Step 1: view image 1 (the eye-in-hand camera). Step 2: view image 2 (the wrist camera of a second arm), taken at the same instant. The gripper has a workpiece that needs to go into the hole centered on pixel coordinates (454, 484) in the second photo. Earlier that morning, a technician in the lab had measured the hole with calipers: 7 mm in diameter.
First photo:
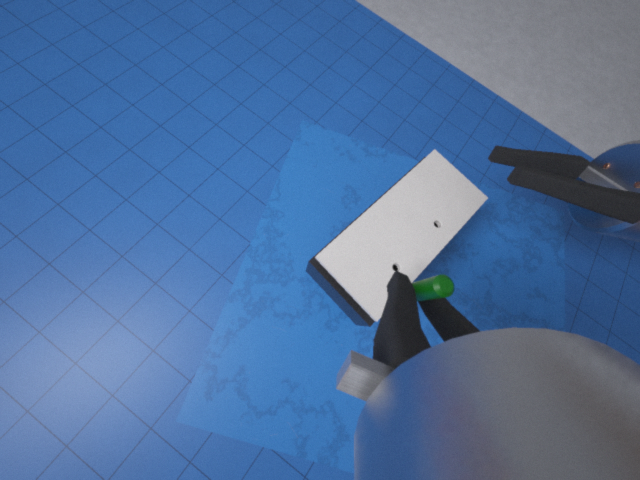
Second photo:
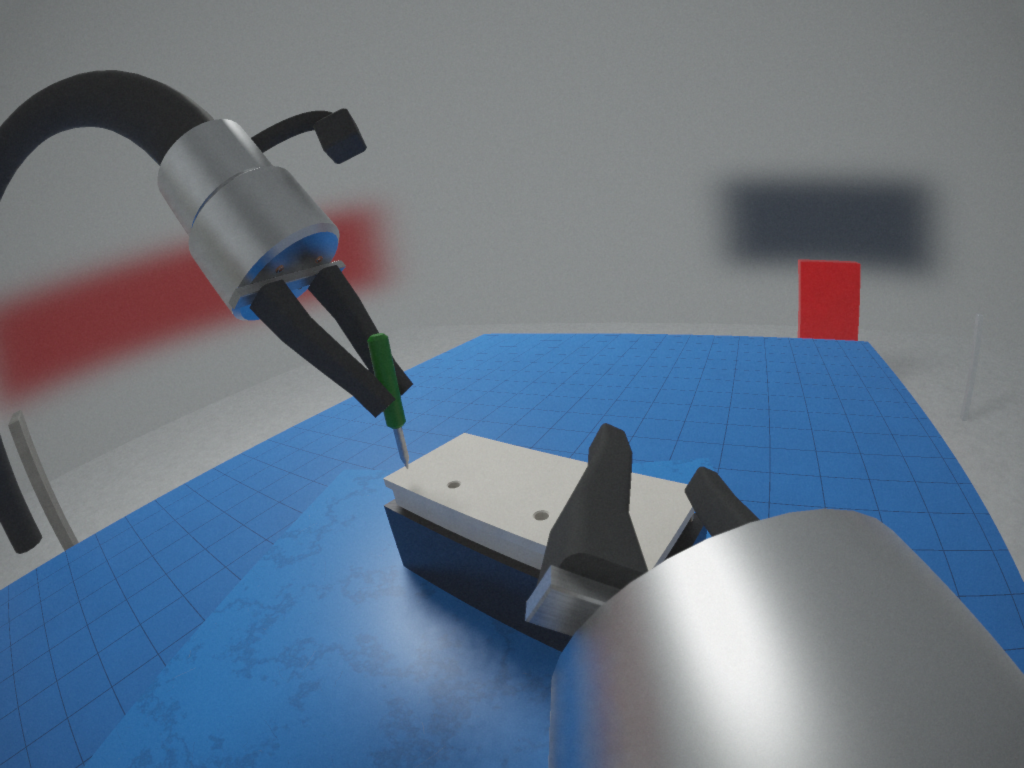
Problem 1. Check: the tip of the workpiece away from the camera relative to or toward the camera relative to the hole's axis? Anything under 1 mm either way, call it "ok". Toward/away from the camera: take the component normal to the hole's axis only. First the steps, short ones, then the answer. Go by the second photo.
The second photo: leading end at (407, 468), hole at (454, 484)
The first photo: leading end at (387, 297), hole at (396, 267)
Let g be the gap along the axis, d the offset away from the second photo's camera, and s the offset to the right in the second photo
s ≈ -23.7 mm
In the second photo it looks 14.1 mm out along the axis: 0.87 g + 0.49 d + 0.03 s = 14.1
In the first photo it looks -17.3 mm out along the axis: 0.43 g - 0.87 d + 0.26 s = -17.3
Solving: g = 7.7 mm, d = 16.6 mm
=> Away

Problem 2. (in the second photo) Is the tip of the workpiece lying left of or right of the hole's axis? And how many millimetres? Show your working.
Leading end at (407, 468), hole at (454, 484)
Gap along the axis ≈ 7.5 mm
Pushed straight in, it lands at (410, 480)
Its miss has a component of 41.3 px left
Scale that way ≈ 1.75 px/mm
Offset = 41.3 / 1.75 = 23.6 mm
=> Left, 23.6 mm
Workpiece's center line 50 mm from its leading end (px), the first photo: (417, 291)
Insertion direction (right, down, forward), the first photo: [-0.14, 0.29, 0.95]
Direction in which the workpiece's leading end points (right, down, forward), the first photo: [-0.14, 0.29, 0.95]
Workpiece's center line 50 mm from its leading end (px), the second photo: (388, 387)
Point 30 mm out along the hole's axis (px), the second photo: (443, 436)
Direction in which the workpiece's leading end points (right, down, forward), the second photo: [0.13, 0.94, 0.31]
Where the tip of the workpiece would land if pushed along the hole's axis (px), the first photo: (384, 298)

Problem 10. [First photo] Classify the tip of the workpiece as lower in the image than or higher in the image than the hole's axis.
Lower

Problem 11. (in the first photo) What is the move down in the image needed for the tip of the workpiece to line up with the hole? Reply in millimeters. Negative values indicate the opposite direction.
-20.3
